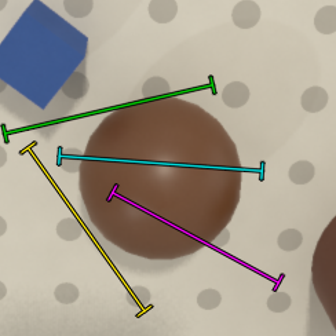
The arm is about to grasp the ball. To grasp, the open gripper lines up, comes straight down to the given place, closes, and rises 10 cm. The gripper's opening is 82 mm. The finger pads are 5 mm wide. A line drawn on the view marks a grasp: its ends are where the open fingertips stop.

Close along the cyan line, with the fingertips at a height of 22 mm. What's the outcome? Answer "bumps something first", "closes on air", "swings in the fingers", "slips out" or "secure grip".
secure grip
